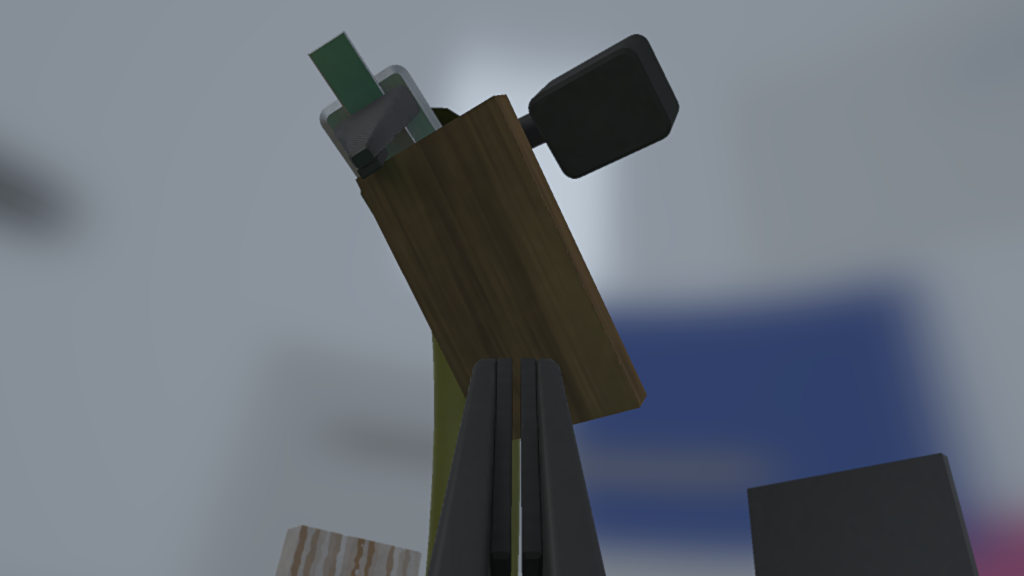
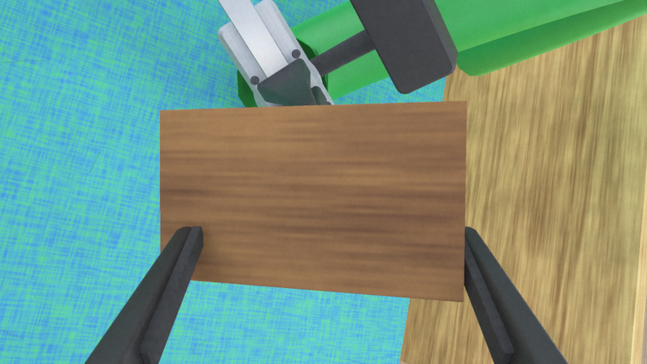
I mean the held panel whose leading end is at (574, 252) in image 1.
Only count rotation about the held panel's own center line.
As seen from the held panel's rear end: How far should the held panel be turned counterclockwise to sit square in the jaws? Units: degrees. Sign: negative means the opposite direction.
-14
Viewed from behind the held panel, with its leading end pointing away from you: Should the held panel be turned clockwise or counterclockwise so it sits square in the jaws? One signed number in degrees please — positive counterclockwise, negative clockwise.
-14
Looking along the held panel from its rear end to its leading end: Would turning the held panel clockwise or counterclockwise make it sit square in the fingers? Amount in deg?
clockwise, 14°
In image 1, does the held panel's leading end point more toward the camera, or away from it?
toward
